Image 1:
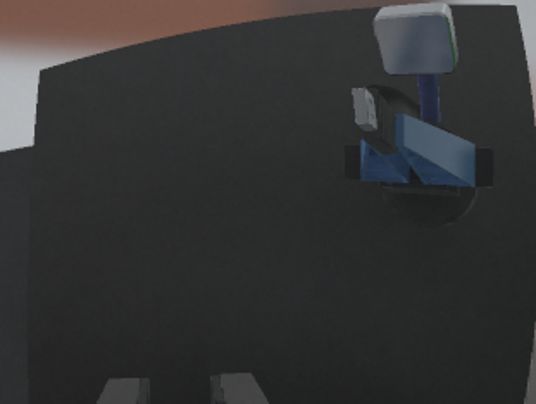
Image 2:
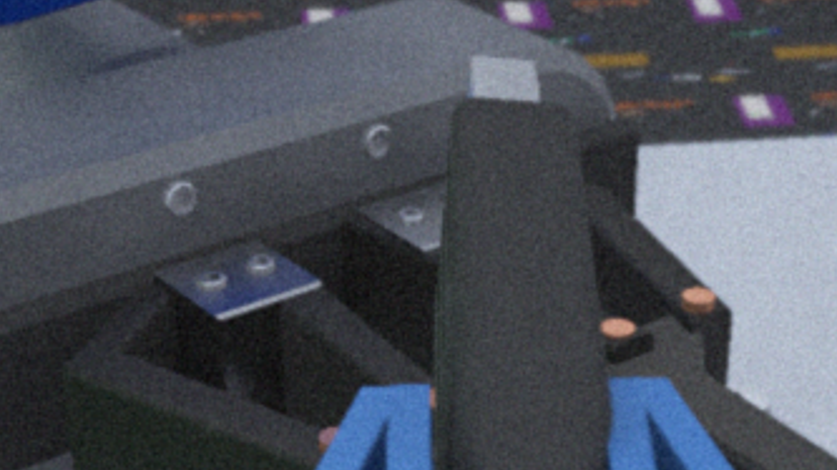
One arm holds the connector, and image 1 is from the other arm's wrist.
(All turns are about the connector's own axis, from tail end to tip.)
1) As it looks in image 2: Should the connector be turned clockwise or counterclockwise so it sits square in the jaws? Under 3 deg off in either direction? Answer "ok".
counterclockwise
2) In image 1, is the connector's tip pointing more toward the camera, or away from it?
toward
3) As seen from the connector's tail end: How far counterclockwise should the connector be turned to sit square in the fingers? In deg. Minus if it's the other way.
6.5
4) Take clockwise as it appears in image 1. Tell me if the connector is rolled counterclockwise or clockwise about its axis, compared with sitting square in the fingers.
counterclockwise
